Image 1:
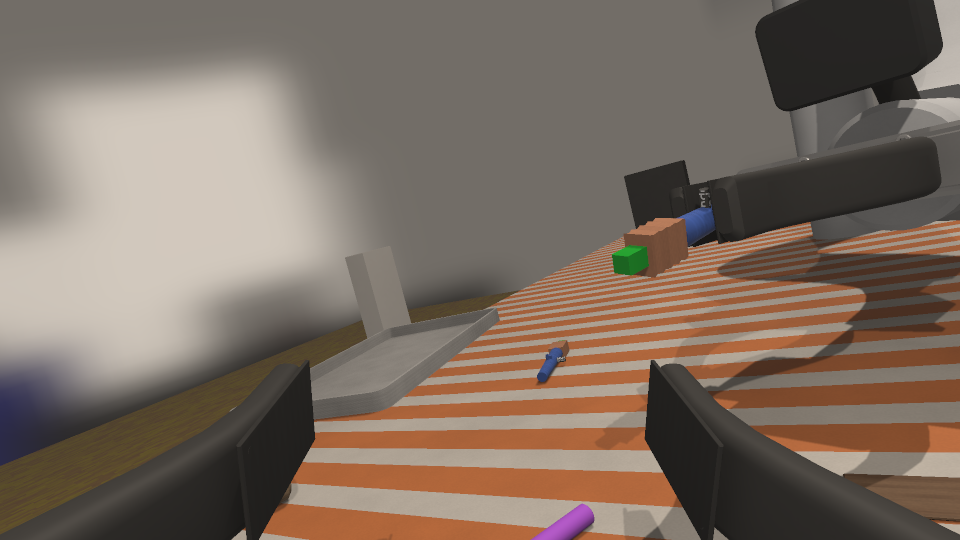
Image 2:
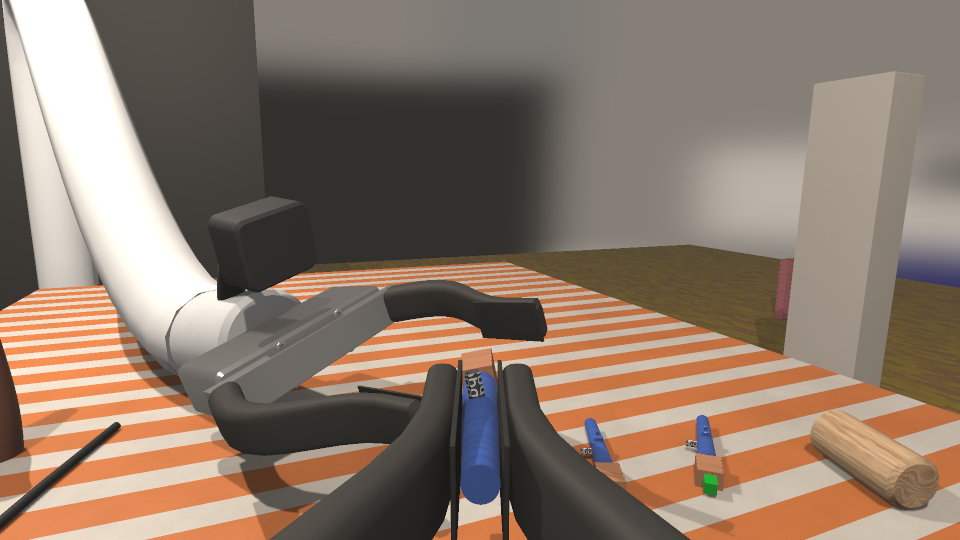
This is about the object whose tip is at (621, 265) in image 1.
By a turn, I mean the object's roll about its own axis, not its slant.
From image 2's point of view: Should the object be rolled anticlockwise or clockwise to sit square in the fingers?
clockwise
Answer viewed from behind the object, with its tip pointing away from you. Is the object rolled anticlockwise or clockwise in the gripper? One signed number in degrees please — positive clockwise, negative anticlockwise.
-11
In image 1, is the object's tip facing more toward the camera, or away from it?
toward
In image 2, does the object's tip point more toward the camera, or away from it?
away
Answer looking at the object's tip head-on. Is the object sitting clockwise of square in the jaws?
yes
